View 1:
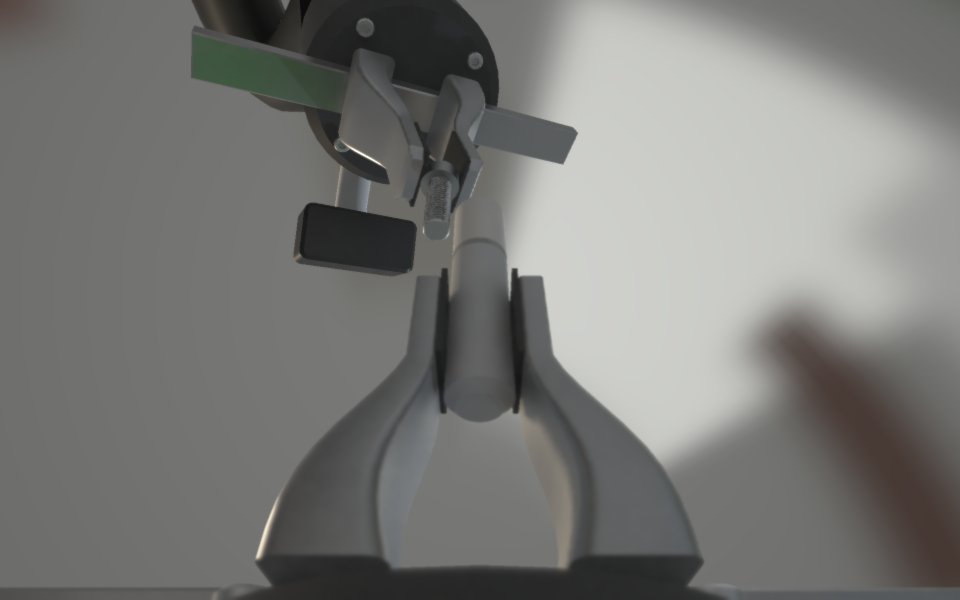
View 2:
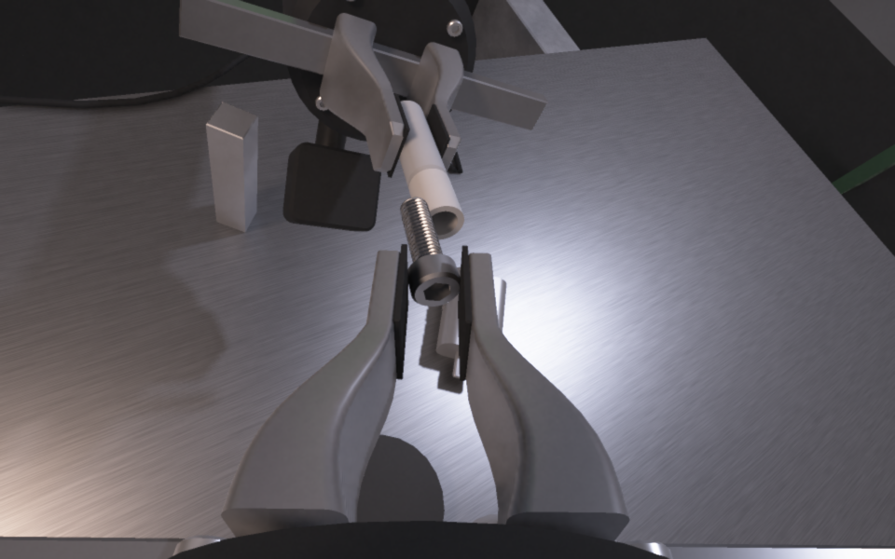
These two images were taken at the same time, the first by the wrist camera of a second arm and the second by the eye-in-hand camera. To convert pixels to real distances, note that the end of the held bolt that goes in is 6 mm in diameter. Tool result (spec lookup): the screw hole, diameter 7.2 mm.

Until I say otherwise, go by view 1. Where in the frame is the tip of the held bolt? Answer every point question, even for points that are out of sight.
(436, 230)
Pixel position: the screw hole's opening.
(479, 217)
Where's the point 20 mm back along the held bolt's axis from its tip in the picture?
(440, 182)
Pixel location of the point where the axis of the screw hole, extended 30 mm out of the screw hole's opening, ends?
(479, 149)
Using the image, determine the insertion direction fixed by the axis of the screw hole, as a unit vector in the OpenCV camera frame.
[0.00, 0.68, -0.74]
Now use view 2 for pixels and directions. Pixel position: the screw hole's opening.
(442, 223)
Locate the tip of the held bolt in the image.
(413, 207)
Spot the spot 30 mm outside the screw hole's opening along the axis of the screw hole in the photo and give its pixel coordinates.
(479, 330)
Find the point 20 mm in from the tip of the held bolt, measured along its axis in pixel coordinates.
(433, 279)
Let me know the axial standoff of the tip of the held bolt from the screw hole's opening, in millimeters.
2.6 mm
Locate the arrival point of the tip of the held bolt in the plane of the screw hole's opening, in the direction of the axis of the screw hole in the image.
(411, 199)
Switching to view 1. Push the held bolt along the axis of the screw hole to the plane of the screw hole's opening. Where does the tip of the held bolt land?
(435, 237)
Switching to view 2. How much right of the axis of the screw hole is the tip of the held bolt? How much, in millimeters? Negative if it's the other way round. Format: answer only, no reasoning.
-4.9
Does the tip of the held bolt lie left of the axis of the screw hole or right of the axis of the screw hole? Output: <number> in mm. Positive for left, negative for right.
4.9
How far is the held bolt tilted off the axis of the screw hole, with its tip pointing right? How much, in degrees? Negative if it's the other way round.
0.7
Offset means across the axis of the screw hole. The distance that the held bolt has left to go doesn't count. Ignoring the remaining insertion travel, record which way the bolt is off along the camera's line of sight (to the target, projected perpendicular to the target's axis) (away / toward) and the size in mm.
Toward, 9.6 mm
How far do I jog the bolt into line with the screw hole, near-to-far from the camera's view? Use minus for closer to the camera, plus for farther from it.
+9.6 mm
